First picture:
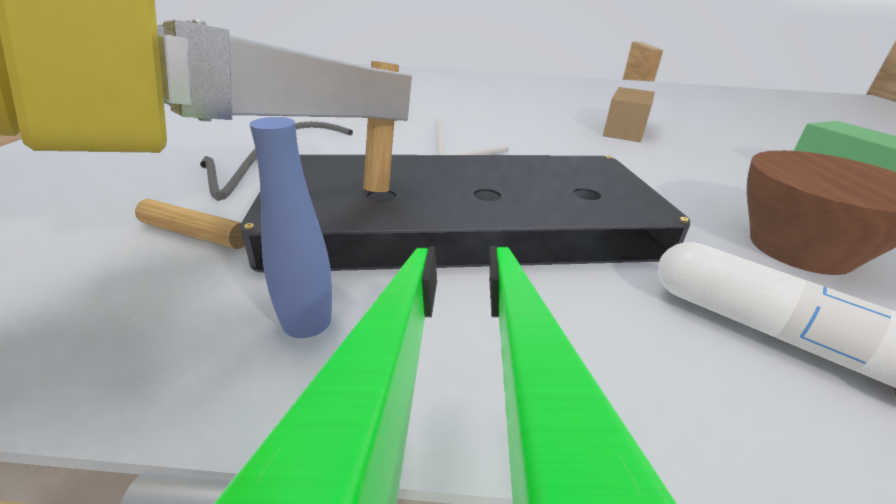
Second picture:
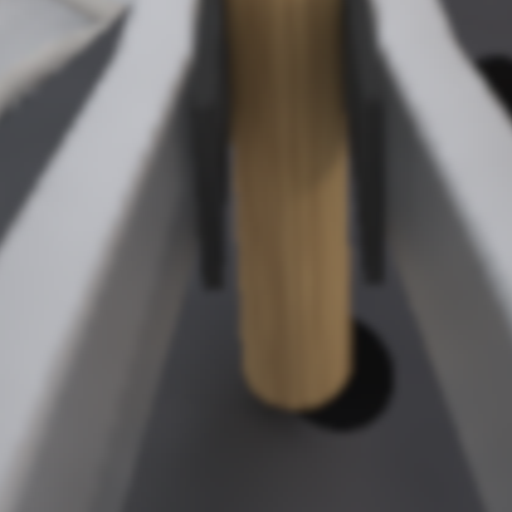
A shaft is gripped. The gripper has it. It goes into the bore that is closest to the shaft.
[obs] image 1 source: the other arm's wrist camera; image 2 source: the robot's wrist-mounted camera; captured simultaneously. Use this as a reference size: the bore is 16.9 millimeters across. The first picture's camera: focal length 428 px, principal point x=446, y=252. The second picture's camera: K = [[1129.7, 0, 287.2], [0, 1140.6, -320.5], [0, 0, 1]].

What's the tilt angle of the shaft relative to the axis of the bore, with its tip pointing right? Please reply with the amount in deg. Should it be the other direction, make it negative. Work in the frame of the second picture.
9
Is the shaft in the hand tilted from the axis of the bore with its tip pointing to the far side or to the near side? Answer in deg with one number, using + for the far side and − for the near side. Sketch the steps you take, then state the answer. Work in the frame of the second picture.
If it were straight, the shaft would be seen about 32° from end-on
It's seen about 43° from end-on
Its back end leans 43 - 32 = 11° to the far side, so its tip points to the near side
Answer: -11
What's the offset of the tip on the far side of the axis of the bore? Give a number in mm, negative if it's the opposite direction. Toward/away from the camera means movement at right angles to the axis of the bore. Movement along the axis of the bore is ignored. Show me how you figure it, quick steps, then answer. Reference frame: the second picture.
The second picture: tip at x=296, y=360, bore at x=337, y=370
The first picture: tip at x=376, y=189, bore at x=381, y=195
Let g be the gap along the axis, d the offset away from the second picture's camera, and s the offset to the right in the second picture
s ≈ -5.8 mm
In the second picture it looks -0.2 mm out along the axis: 0.52 g + 0.85 d + 0.03 s = -0.2
In the first picture it looks 3.9 mm out along the axis: 0.9 g + 0.14 d - 0.4 s = 3.9
Solving: g = 1.9 mm, d = -1.2 mm
Answer: -1.2
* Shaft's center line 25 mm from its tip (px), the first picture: x=379, y=145
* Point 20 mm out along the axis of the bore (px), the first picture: x=380, y=162
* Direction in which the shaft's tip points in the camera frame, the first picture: [-0.13, 0.93, 0.34]
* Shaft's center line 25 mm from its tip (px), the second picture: x=291, y=212
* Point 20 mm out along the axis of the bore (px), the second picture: x=353, y=280
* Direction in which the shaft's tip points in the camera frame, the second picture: [0.03, 0.96, 0.28]
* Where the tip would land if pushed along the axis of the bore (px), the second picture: x=295, y=368
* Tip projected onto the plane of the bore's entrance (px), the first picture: x=376, y=192
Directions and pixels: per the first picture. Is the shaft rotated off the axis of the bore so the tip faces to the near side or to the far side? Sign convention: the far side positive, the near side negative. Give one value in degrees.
-12
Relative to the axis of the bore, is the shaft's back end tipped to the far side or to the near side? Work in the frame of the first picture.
Far side
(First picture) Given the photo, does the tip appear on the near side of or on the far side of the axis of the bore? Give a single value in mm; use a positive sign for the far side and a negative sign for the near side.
5.1
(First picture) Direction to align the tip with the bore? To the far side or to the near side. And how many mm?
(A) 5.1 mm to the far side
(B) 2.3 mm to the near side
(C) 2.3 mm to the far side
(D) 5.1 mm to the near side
D
